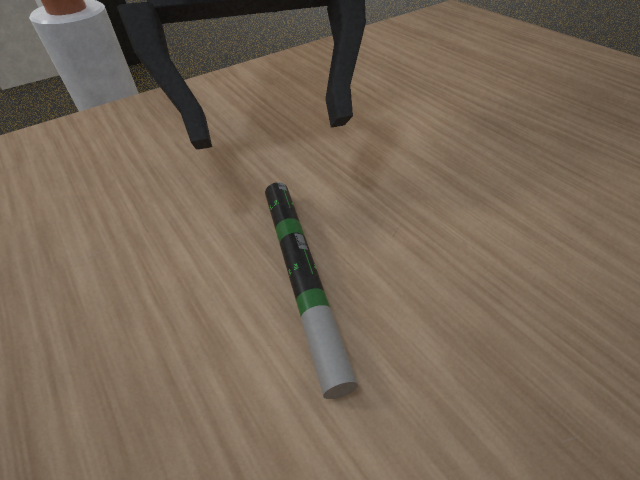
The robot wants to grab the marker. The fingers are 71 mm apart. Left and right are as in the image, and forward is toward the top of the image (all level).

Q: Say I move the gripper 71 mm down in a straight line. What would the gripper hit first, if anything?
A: The table
